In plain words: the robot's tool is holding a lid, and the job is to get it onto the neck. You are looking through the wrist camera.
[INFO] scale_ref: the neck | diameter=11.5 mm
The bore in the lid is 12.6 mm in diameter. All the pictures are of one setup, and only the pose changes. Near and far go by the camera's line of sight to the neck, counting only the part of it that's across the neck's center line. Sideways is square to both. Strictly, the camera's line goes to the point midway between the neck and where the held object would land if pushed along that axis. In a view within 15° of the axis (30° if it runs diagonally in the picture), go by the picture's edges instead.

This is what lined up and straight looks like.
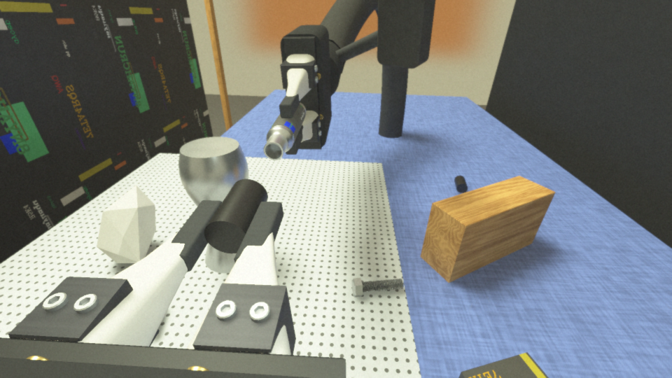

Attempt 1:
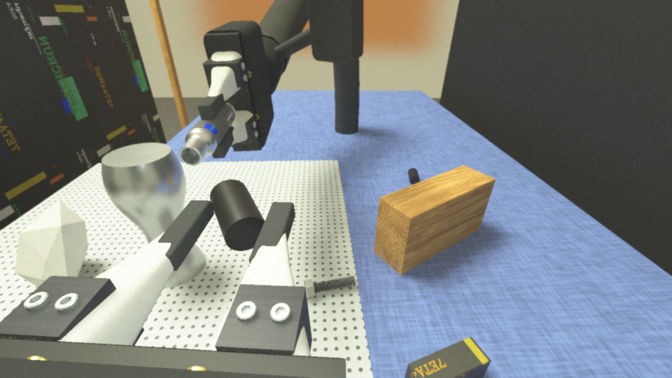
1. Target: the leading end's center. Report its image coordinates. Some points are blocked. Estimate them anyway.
(229, 194)

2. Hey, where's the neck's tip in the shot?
(190, 156)

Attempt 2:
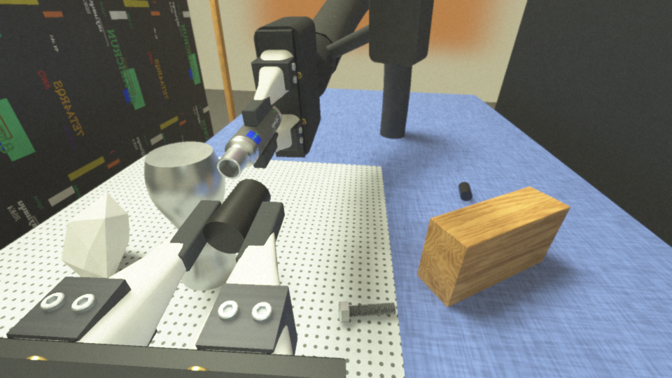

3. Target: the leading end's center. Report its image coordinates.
(253, 193)

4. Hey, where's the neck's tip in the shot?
(229, 168)

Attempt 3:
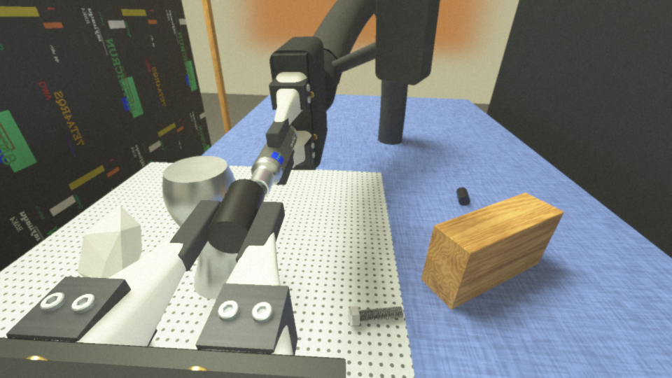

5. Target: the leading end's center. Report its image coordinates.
(246, 193)

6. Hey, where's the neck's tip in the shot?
(258, 189)

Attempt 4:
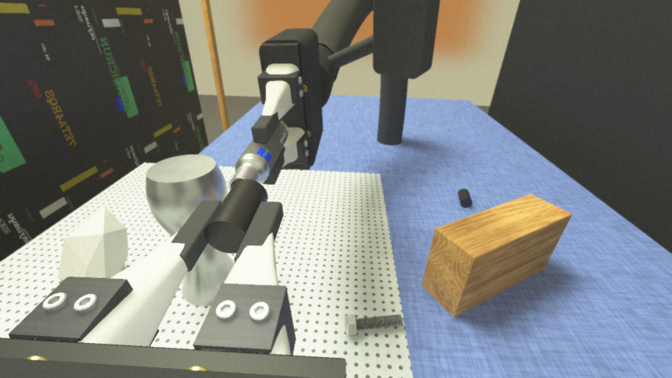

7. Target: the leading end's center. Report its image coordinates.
(250, 193)

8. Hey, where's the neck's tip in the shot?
(240, 188)

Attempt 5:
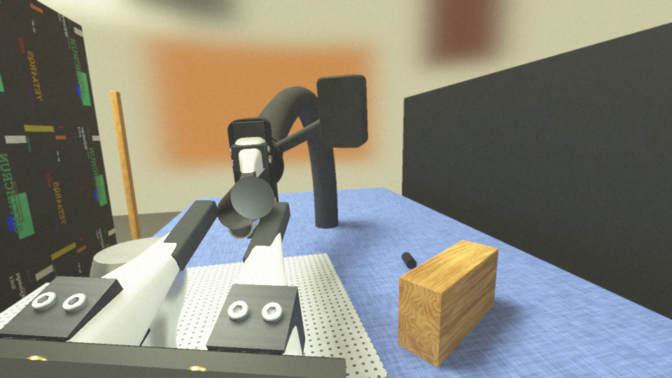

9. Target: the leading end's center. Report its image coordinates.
(235, 211)

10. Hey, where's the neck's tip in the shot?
(240, 227)

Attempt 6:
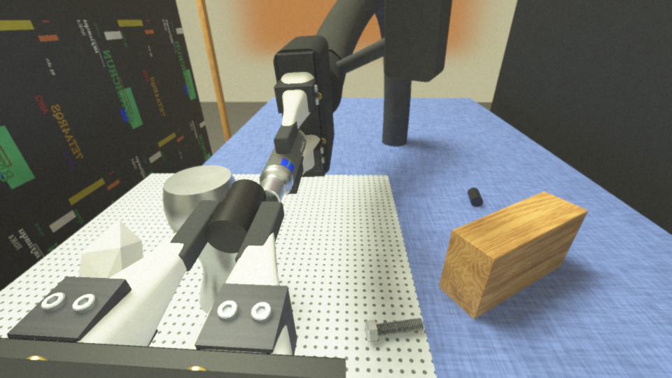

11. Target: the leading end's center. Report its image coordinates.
(248, 194)

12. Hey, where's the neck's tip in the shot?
(268, 200)

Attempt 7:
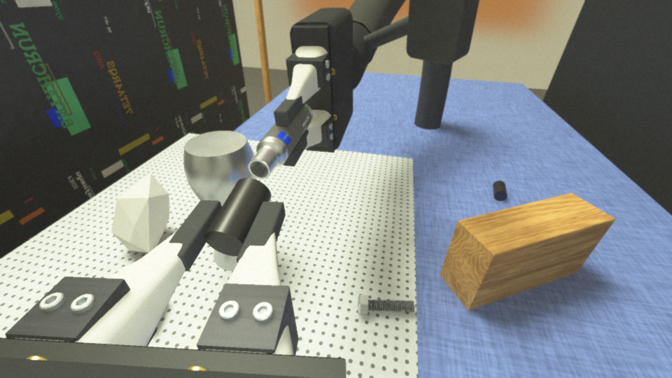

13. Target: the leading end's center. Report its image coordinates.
(254, 190)

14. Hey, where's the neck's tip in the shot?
(259, 169)
